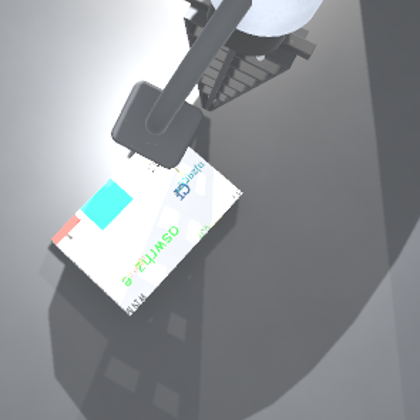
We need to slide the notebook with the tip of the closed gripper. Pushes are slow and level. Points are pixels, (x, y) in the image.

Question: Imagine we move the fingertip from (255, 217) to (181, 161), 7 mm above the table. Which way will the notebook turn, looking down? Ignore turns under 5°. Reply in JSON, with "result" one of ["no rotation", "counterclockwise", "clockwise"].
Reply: {"result": "counterclockwise"}
